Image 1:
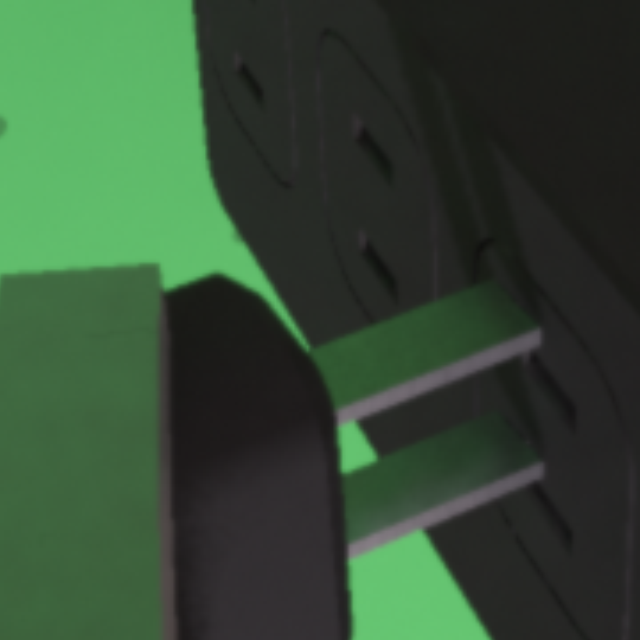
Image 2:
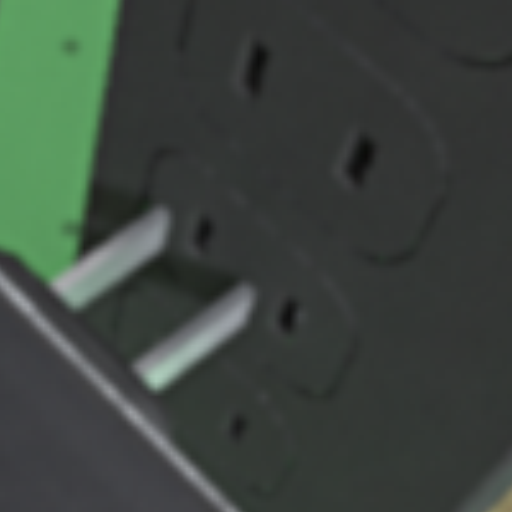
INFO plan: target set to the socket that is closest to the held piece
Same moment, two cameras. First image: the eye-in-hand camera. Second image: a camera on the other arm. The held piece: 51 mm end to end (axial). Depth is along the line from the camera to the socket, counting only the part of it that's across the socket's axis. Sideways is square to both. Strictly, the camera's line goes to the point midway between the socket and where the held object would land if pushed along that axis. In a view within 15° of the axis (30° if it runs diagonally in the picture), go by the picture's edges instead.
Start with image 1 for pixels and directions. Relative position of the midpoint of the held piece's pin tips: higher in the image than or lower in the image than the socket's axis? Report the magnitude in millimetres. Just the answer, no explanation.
higher, 5 mm

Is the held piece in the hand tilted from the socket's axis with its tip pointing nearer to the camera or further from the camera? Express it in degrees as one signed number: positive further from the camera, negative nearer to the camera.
3

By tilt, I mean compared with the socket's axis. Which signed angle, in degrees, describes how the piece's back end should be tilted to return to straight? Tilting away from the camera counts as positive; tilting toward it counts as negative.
+3°

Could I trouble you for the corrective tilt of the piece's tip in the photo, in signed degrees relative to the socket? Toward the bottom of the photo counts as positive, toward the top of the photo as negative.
+3°

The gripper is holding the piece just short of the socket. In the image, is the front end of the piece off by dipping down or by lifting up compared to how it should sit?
up
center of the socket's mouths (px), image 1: [547, 448]
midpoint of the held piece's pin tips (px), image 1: [522, 376]
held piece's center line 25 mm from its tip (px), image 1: [217, 502]
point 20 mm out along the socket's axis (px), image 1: [298, 537]
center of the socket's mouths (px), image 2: [241, 275]
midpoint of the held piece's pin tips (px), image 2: [203, 263]
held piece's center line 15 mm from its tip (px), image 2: [102, 337]
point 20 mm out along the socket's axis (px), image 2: [102, 386]
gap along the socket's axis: 0 mm
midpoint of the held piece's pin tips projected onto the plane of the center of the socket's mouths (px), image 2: [206, 261]
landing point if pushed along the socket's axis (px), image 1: [527, 375]

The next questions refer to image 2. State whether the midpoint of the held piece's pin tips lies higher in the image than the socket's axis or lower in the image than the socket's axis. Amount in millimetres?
higher, 4 mm

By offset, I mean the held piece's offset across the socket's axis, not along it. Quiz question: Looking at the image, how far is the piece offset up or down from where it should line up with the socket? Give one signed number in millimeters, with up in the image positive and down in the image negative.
+4 mm
